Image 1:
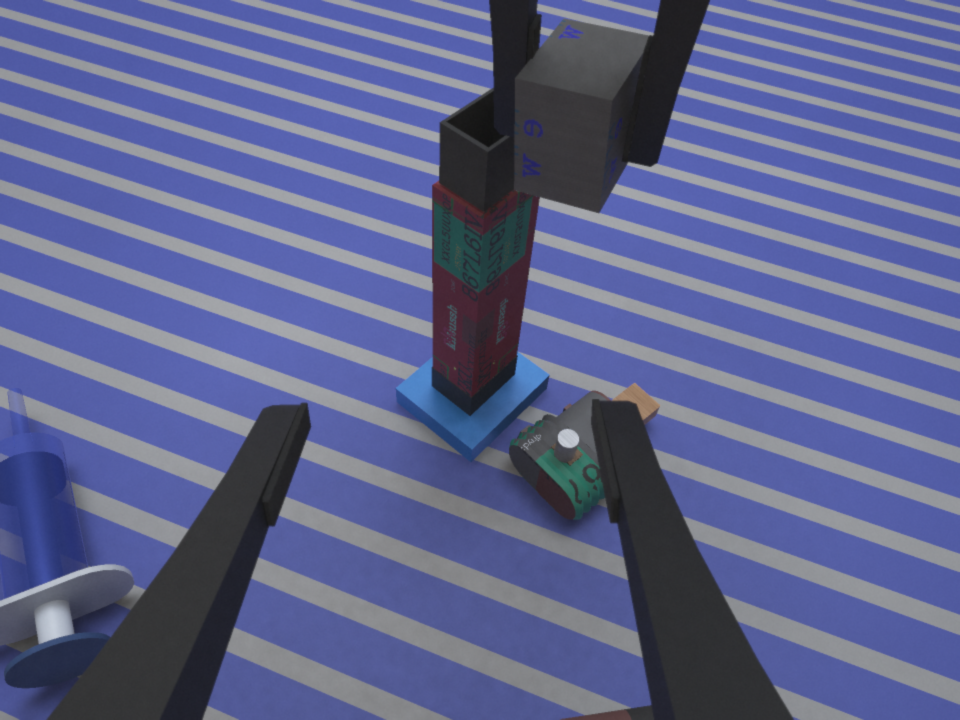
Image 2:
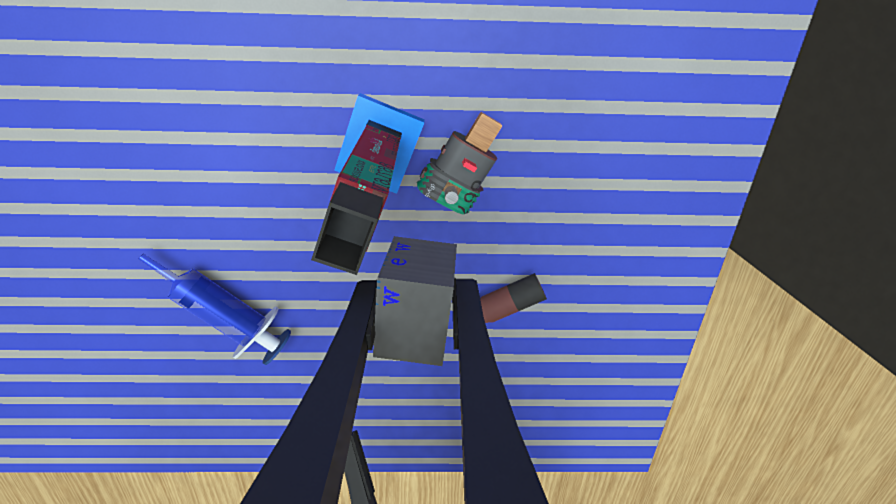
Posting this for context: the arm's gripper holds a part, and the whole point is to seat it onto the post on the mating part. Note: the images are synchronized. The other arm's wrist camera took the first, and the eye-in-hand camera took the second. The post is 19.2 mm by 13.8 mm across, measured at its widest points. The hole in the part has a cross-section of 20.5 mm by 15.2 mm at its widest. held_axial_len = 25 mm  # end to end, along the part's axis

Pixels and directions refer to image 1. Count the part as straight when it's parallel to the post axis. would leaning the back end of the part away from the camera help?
no
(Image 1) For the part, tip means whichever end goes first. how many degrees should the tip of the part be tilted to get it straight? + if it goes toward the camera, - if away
-3°
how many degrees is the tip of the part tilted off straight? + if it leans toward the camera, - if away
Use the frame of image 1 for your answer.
+3°
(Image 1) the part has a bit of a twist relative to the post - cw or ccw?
ccw
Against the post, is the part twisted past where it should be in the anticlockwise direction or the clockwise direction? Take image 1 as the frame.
anticlockwise
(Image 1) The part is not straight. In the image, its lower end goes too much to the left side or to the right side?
right
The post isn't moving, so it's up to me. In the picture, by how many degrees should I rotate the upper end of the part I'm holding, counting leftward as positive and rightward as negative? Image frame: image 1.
-5°
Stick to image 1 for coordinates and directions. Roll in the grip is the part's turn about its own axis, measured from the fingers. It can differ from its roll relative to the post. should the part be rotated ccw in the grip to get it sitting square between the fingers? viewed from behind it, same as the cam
yes
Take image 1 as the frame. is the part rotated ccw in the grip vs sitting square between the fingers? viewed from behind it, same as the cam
no
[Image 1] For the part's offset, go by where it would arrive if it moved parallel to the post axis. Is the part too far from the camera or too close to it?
Too close to the camera, by 15.5 mm.
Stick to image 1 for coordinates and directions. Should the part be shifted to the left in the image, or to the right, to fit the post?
It should be shifted to the left.
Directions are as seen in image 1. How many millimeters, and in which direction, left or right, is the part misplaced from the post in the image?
19.0 mm, right
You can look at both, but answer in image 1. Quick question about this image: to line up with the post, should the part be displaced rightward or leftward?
It should be displaced leftward.
